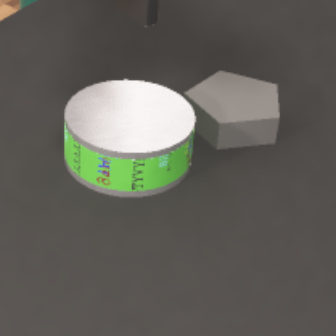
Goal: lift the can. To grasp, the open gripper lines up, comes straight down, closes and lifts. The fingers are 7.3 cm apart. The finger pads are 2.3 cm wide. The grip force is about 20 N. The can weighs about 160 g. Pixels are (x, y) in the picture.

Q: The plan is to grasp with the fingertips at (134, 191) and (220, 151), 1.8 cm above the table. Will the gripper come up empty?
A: Yes.
